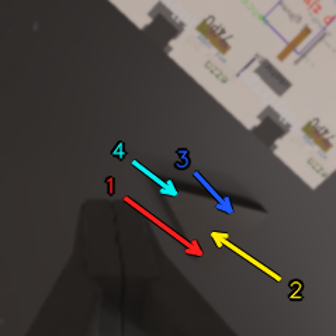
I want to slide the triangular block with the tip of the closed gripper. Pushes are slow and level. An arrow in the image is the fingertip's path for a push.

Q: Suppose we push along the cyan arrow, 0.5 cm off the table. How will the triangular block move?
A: It slides along with almost no turn.
